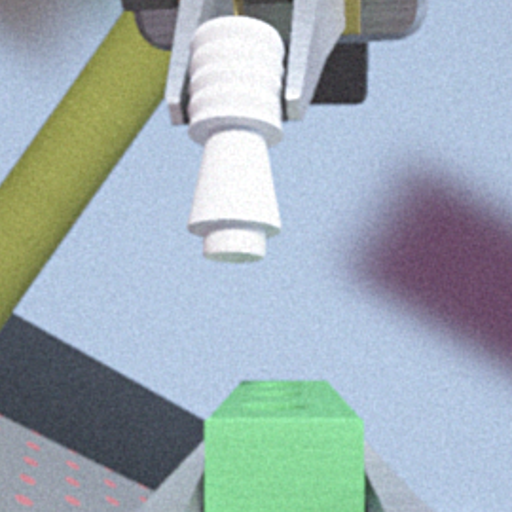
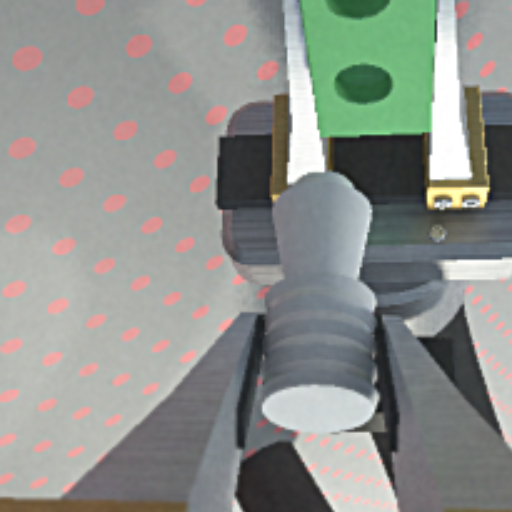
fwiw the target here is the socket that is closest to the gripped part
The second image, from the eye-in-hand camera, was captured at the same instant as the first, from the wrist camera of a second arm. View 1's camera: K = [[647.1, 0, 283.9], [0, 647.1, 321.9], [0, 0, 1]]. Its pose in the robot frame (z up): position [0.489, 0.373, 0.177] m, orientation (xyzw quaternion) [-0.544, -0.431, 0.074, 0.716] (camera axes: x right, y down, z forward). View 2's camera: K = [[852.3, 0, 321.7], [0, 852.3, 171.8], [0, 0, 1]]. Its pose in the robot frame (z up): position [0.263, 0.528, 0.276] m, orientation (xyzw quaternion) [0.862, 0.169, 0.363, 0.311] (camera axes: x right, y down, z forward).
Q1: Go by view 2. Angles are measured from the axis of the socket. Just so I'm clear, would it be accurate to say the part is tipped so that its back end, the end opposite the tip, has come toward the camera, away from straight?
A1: Yes

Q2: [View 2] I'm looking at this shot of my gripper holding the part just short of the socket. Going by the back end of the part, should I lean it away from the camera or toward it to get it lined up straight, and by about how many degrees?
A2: Away from the camera, 5°

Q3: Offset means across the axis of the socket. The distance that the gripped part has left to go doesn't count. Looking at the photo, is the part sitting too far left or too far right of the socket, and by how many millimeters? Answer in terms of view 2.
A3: Too far left, 8.4 mm

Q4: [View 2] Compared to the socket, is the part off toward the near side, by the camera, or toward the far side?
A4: Toward the near side, 2.7 mm.

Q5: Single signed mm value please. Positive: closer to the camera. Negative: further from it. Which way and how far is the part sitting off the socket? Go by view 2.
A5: 2.7
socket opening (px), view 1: [274, 406]
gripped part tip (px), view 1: [233, 257]
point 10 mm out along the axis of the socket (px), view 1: [274, 355]
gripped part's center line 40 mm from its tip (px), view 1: [236, 68]
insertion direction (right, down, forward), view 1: [0.00, 1.00, -0.02]
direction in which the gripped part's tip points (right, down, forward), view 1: [-0.01, 0.99, -0.10]
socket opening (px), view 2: [363, 84]
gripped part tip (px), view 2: [322, 190]
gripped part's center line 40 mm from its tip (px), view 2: [318, 376]
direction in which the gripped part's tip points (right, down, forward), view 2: [0.02, -0.77, 0.64]
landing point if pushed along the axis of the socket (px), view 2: [324, 76]
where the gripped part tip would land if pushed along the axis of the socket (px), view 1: [233, 404]
